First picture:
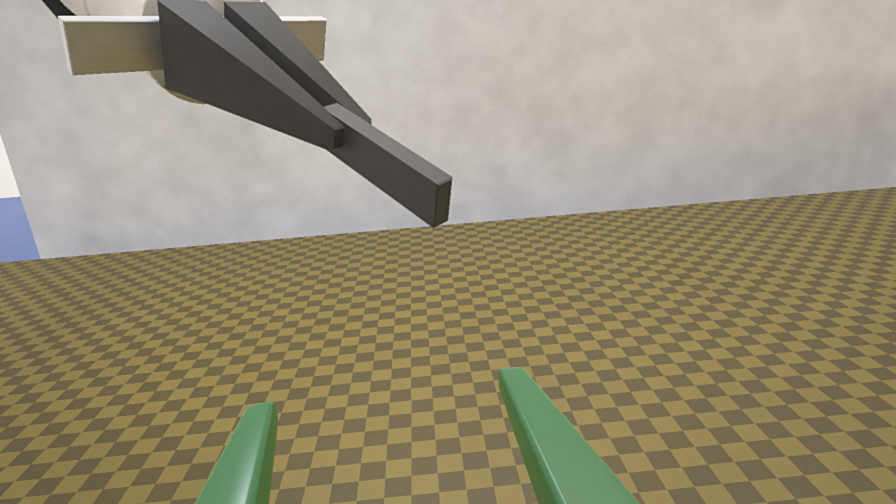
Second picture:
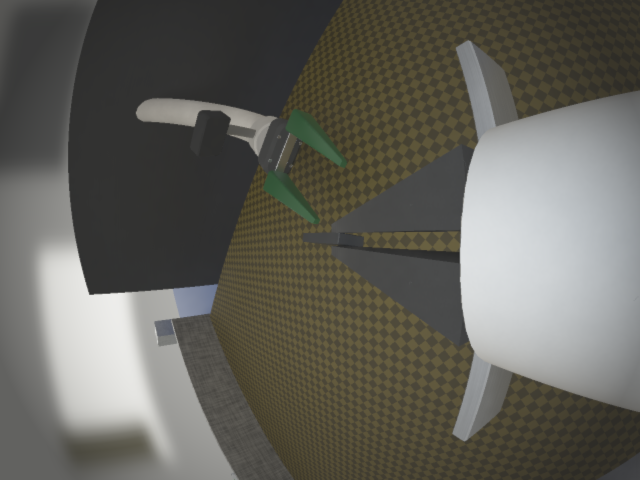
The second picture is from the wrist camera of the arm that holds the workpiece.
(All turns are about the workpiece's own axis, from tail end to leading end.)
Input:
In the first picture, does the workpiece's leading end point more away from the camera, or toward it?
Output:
Toward
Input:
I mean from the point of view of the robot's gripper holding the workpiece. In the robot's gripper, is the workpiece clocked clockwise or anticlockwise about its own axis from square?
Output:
Clockwise
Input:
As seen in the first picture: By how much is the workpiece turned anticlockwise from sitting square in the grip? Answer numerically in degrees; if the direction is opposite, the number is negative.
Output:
9
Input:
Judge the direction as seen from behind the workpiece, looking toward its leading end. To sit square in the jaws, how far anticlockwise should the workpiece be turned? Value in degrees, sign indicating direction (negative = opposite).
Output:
9
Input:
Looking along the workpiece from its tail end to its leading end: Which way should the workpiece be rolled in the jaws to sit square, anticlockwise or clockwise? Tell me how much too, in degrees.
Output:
9° anticlockwise
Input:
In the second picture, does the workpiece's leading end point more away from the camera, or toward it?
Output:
Away
